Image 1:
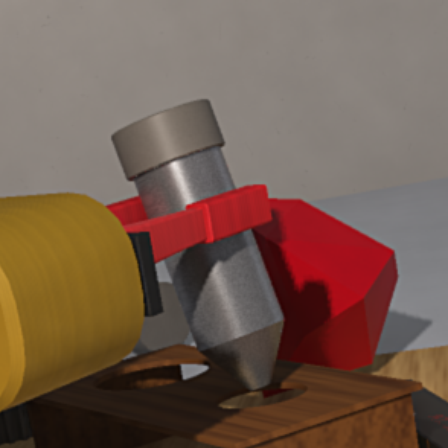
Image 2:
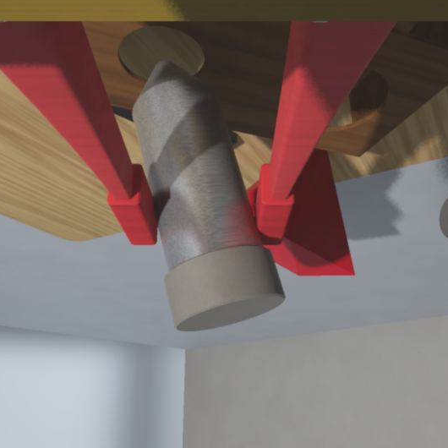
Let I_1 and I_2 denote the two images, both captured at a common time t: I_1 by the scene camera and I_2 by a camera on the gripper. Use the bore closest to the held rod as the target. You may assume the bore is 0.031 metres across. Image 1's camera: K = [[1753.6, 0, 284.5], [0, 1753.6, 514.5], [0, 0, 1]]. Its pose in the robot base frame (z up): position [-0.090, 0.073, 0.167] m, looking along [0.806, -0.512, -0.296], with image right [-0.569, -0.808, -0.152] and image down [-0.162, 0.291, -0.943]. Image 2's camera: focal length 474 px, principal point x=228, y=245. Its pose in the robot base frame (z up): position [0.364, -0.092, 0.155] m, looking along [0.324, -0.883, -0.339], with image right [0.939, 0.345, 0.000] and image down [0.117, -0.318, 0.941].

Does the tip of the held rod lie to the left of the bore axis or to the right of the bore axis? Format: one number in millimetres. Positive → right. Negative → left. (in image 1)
0.2
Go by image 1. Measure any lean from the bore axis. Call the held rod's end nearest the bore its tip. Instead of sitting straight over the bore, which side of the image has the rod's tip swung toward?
Right
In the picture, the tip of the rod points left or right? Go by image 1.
right
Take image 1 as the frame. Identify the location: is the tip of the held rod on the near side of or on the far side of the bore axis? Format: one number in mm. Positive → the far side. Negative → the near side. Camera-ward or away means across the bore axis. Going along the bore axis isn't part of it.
1.8
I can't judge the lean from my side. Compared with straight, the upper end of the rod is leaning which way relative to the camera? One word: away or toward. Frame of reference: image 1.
away
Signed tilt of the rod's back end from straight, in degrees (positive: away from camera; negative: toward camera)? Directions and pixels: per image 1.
+10°
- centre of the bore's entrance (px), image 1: x=261, y=395
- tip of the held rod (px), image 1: x=260, y=386
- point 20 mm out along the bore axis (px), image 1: x=251, y=336
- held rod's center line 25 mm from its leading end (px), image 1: x=234, y=315
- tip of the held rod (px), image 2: x=164, y=67
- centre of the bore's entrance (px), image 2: x=161, y=59
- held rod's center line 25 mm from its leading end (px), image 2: x=180, y=125
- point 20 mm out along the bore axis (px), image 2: x=159, y=105
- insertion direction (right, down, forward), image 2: [0.00, -0.94, 0.34]
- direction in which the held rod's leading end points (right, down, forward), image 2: [-0.26, -0.91, 0.32]
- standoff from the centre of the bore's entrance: 2.4 mm
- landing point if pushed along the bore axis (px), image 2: x=165, y=62
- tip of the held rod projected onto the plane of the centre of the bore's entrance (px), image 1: x=261, y=393
